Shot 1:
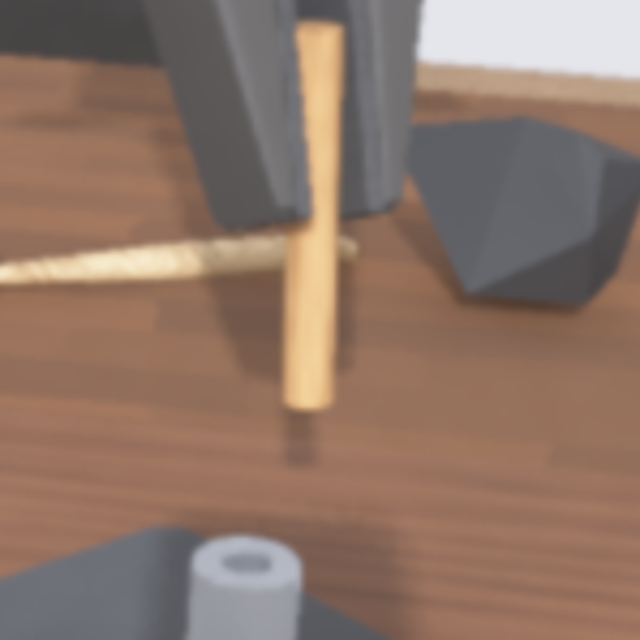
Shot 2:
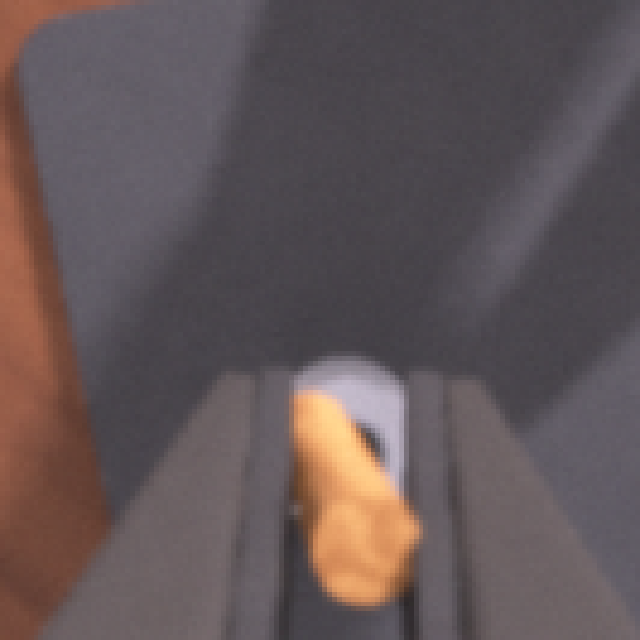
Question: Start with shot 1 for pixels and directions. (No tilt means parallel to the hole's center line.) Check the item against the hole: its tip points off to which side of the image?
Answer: Right
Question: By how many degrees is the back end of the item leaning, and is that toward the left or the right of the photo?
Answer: 4°, toward the left.
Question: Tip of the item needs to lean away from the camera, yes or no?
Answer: No
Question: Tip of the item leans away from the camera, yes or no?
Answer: Yes
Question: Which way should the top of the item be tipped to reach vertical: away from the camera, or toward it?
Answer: away
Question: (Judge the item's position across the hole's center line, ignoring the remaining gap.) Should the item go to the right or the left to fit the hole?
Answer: It should go to the left.
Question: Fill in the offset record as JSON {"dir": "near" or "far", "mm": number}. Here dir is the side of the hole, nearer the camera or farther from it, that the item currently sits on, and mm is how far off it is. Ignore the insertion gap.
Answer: {"dir": "near", "mm": 3}
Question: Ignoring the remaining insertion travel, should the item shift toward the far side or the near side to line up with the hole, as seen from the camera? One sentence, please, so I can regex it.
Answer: It should shift toward the far side.
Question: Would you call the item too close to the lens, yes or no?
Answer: Yes
